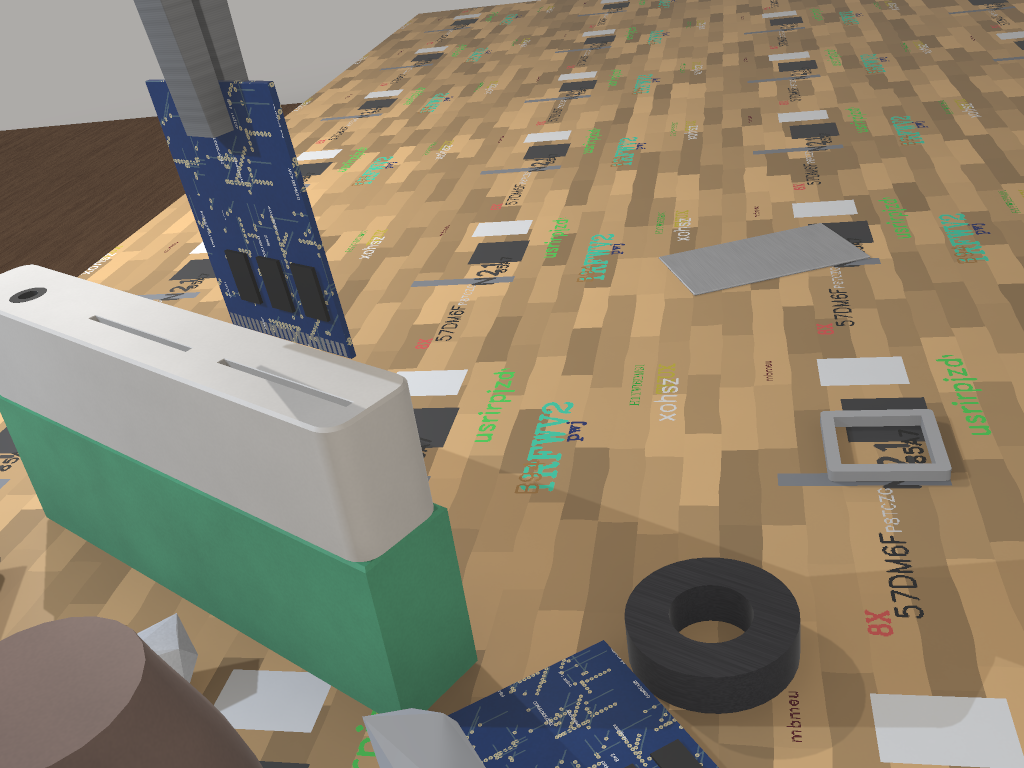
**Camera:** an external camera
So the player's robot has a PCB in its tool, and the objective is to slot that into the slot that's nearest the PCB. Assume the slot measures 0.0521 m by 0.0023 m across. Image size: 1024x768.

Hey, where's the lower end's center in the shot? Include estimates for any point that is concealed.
[291, 339]
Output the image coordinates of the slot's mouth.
[281, 381]
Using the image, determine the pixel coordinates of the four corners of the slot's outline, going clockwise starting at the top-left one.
[217, 362], [224, 358], [352, 401], [346, 406]
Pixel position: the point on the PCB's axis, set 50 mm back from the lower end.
[228, 152]
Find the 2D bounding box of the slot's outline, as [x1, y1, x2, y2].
[217, 358, 352, 406]
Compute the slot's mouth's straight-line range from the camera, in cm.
27.1 cm
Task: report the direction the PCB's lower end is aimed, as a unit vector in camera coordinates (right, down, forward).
[0.19, 0.86, 0.48]
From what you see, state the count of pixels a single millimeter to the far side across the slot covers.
1.7
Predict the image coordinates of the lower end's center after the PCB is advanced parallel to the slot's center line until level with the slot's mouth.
[299, 371]
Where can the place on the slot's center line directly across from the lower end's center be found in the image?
[272, 348]
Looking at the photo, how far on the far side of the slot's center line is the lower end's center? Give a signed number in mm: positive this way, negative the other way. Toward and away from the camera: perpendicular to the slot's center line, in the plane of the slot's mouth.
2.8
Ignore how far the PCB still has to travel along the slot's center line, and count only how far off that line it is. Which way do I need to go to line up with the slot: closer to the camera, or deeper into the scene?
Closer to the camera.
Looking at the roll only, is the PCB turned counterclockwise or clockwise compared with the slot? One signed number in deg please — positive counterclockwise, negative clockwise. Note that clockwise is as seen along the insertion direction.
-3
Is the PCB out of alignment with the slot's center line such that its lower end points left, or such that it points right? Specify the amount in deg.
right, 3°
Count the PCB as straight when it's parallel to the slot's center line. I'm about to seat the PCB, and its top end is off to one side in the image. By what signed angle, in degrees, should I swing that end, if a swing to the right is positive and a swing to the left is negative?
3°
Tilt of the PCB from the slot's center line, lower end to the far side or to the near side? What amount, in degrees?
near side, 1°
